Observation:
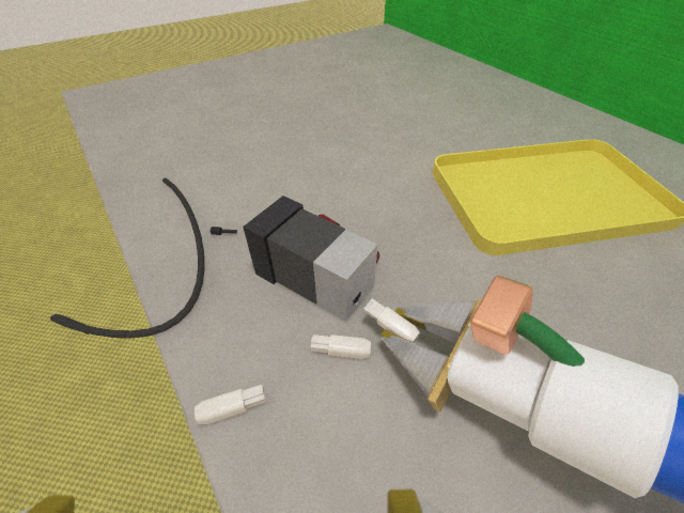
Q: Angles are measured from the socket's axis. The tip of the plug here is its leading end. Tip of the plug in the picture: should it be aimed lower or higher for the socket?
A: lower
